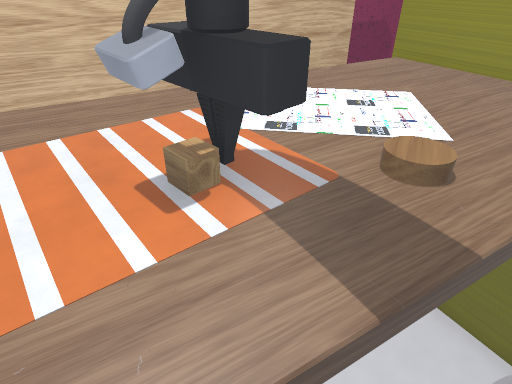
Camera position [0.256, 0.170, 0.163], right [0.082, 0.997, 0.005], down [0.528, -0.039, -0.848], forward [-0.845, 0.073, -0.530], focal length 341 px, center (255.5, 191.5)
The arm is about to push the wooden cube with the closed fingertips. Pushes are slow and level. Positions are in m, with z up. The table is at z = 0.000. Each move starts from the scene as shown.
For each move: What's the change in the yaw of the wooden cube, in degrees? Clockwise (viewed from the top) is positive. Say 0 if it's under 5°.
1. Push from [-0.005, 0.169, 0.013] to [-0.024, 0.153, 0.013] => -16
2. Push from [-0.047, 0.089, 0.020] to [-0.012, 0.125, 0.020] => -50
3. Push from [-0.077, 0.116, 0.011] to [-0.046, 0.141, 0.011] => 21
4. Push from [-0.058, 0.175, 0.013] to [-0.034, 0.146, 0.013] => 0
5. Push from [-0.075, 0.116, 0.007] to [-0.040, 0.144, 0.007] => 32
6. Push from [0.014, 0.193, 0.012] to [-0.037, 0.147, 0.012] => -47
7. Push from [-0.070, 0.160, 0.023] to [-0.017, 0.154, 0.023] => 27
